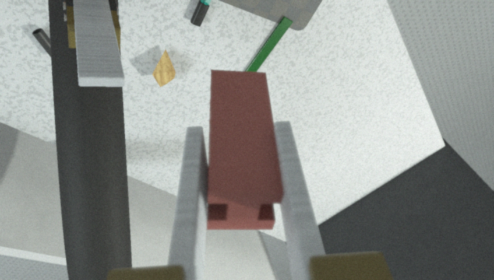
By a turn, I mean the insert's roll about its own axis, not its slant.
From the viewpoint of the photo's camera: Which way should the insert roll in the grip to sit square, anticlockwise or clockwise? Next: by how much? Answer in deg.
anticlockwise, 7°

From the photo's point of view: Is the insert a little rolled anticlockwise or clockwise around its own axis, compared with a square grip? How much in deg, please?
clockwise, 7°

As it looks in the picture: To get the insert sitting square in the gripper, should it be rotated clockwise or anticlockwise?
anticlockwise

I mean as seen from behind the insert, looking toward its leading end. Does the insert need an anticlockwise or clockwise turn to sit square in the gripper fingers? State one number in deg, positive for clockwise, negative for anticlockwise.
-7
